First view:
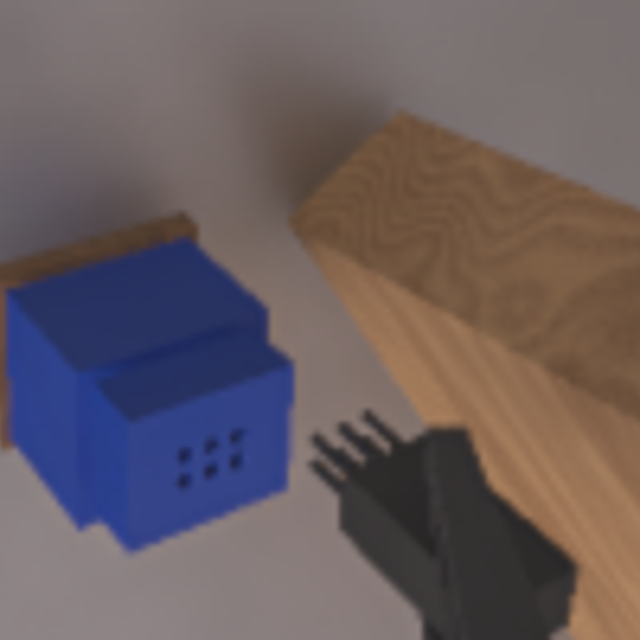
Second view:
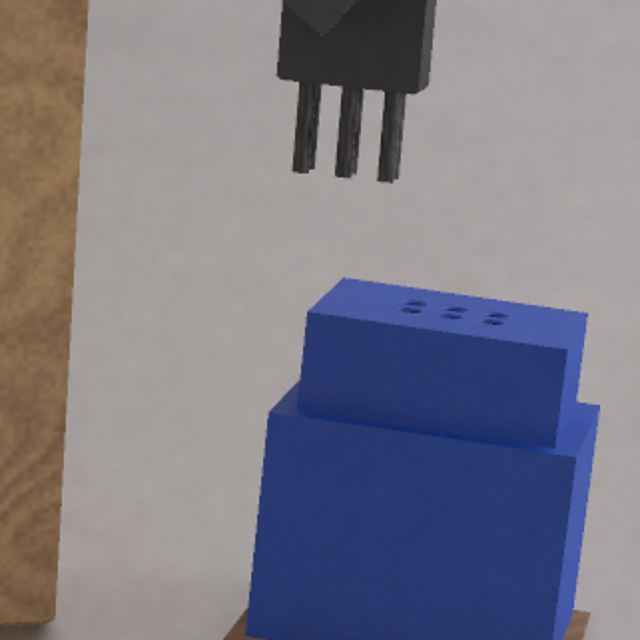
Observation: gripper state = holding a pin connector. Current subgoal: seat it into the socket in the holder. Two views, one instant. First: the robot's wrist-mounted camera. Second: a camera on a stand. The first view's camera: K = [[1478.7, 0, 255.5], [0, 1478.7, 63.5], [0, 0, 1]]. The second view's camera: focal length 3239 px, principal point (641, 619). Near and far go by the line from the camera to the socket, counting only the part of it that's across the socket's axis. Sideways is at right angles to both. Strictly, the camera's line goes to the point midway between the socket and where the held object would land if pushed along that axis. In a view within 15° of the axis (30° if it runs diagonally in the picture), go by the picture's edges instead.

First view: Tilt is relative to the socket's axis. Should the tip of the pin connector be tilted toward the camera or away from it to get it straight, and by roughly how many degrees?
Away from the camera, 2.8°
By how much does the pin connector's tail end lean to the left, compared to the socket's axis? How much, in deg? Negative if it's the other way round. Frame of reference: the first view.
0.0
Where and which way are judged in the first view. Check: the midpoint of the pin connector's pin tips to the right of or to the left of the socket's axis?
right
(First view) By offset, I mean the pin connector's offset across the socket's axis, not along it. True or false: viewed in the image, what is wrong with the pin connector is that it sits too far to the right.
True
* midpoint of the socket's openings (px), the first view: (212, 458)
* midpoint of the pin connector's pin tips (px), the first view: (339, 438)
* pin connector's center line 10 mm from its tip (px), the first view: (397, 493)
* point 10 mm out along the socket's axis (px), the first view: (260, 509)
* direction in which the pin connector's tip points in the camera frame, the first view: [-0.56, -0.39, 0.73]
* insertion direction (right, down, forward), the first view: [-0.54, -0.36, 0.76]
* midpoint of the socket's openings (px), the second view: (451, 312)
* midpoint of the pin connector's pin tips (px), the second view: (345, 175)
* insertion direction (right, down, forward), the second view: [-0.13, 0.96, 0.26]
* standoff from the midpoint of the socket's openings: 11 mm
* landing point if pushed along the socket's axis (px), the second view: (331, 309)
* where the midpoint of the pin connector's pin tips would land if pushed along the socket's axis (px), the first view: (282, 385)
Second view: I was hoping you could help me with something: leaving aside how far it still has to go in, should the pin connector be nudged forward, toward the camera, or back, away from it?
back
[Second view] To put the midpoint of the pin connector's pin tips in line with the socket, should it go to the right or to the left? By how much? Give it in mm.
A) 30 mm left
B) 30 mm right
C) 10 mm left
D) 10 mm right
D
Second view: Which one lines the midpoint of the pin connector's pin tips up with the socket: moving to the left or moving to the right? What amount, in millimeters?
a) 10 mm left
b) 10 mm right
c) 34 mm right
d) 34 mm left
b
